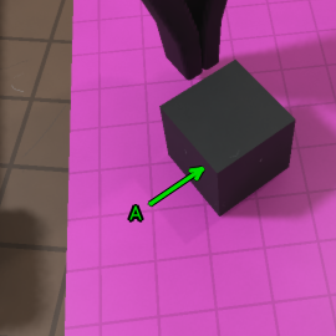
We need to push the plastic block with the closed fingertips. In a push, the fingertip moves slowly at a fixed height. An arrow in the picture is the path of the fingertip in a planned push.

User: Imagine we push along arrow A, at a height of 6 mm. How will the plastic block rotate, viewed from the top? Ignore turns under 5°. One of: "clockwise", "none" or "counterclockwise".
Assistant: none
